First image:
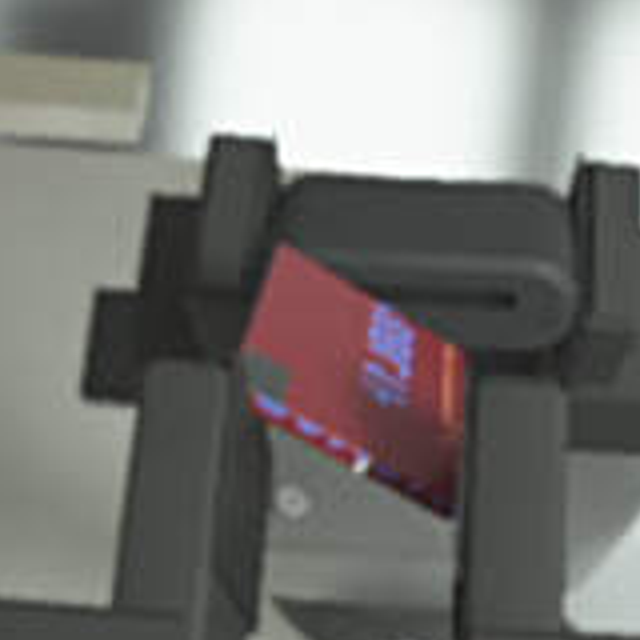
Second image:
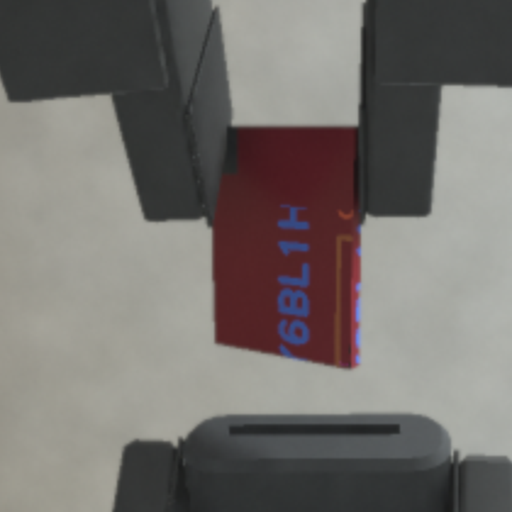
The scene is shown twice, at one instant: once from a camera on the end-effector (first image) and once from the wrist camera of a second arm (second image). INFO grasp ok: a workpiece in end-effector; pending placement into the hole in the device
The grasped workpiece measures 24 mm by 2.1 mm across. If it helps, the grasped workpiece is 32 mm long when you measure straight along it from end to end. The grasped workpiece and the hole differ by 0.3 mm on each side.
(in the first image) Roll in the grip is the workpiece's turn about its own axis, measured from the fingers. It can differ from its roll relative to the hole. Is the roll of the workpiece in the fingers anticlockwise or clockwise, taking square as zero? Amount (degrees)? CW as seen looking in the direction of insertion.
clockwise, 31°

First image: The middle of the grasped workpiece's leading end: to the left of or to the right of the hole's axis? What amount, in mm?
left, 4.7 mm

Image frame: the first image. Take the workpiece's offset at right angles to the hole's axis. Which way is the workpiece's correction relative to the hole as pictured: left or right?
Right

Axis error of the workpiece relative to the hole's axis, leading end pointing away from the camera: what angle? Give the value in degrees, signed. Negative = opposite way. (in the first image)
13

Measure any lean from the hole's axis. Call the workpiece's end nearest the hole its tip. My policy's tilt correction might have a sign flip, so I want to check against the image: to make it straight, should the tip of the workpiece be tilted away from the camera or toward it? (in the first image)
The tip should be tilted toward the camera.

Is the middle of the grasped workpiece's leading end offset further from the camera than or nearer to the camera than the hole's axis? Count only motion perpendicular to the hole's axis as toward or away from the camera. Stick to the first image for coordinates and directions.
nearer

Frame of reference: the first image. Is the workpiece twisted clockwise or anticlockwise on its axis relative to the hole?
clockwise
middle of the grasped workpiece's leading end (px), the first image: (368, 306)
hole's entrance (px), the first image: (411, 296)
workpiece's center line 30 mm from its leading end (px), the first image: (345, 443)
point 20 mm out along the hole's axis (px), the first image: (398, 408)
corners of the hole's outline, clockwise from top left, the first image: (306, 281), (516, 291), (515, 310), (307, 300)
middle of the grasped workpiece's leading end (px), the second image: (283, 355)
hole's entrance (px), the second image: (313, 429)
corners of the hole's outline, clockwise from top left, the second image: (228, 424), (399, 423), (400, 434), (225, 435)
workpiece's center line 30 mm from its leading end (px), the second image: (283, 139)
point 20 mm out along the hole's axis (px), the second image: (307, 300)
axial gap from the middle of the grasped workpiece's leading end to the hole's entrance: 9.2 mm
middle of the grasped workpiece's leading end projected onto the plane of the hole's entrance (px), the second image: (286, 410)
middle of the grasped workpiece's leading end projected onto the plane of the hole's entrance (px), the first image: (375, 258)
